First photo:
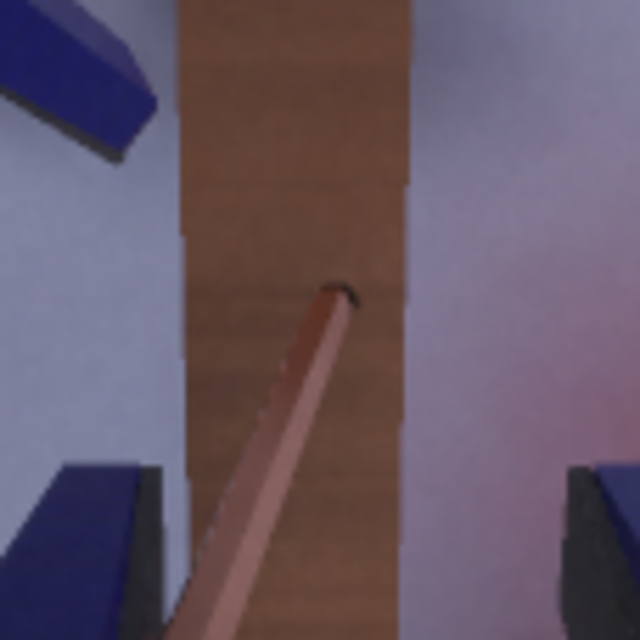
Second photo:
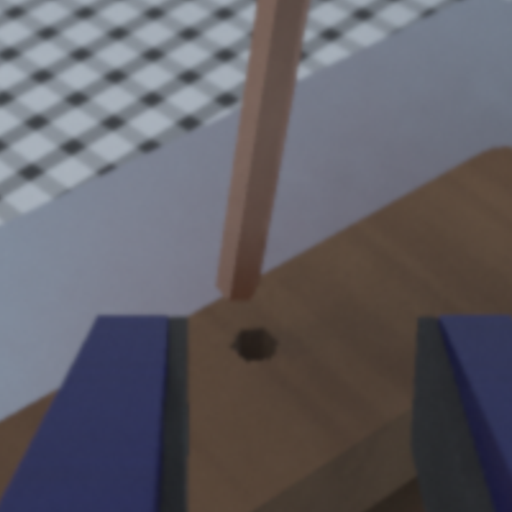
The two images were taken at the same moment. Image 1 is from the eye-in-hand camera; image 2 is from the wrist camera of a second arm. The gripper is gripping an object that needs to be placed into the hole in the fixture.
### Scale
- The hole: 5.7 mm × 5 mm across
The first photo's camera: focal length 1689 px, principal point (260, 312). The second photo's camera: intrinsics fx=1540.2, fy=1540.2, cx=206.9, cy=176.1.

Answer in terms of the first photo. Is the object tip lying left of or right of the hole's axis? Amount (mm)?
left, 1 mm
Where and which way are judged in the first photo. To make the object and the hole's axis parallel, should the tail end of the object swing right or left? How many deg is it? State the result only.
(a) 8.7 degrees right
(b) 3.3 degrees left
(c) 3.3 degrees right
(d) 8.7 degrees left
a
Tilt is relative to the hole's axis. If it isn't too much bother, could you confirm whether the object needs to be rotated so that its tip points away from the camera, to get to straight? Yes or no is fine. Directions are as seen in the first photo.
No
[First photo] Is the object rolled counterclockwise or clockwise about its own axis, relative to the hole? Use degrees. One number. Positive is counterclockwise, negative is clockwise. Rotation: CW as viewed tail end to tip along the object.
-0.4
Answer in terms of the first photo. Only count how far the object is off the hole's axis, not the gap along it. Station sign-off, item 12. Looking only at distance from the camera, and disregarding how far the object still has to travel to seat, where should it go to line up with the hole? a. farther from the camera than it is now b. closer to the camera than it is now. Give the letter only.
a
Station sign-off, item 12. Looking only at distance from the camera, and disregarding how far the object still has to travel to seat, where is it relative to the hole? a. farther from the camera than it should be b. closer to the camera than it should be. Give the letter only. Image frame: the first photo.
b
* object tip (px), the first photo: (331, 306)
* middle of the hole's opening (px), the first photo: (335, 303)
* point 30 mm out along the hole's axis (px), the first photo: (347, 399)
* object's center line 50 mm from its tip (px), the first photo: (259, 482)
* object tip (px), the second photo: (237, 286)
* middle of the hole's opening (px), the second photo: (255, 343)
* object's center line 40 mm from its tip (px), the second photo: (280, 22)
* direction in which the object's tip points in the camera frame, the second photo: [-0.08, 0.65, 0.76]
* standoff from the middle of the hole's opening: 13 mm
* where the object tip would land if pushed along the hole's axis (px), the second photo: (234, 364)
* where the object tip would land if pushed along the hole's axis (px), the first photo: (326, 271)
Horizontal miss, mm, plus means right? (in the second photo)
-2 mm
